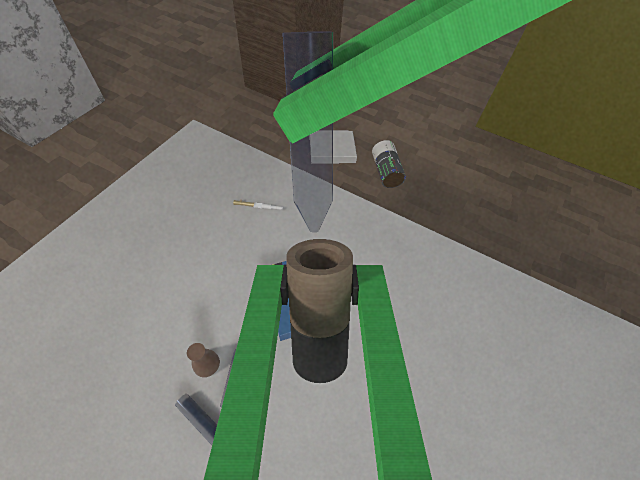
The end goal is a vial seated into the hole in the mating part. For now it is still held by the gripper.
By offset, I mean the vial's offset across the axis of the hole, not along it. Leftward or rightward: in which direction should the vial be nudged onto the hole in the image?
Rightward
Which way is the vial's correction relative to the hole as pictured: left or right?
Right
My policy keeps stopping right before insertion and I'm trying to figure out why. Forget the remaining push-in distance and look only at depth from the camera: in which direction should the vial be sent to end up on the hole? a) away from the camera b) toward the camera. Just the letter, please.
b
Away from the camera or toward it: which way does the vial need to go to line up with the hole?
toward
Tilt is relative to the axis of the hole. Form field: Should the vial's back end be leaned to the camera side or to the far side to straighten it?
The back end should be leaned 2° to the far side.
